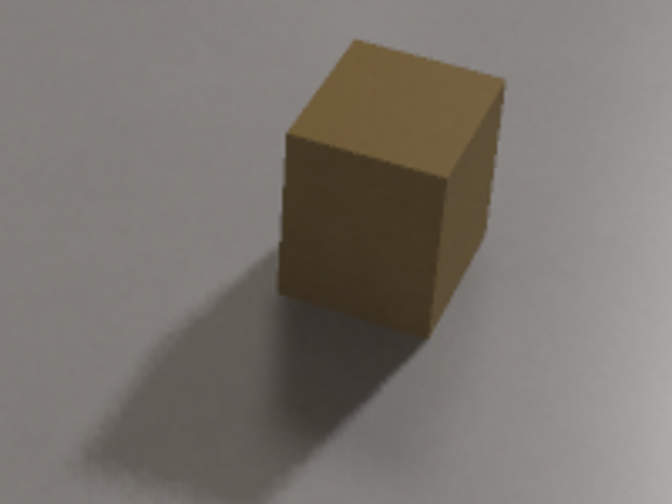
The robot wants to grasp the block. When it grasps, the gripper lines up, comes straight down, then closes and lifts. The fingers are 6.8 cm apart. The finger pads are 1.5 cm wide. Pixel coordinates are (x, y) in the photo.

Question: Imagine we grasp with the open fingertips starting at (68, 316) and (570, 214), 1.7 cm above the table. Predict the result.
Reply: It slips out as the fingers close.
